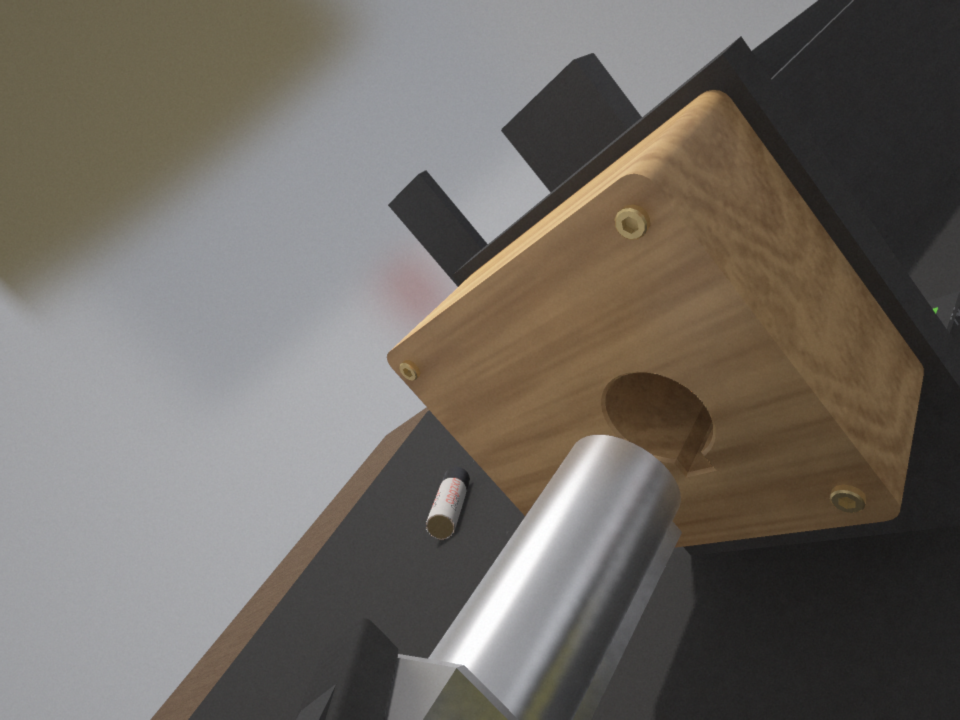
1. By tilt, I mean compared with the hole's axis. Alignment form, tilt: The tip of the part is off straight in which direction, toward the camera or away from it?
The tip is off straight by 2° toward the camera.
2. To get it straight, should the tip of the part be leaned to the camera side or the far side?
Lean it 2° to the far side.
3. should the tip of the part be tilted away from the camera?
yes
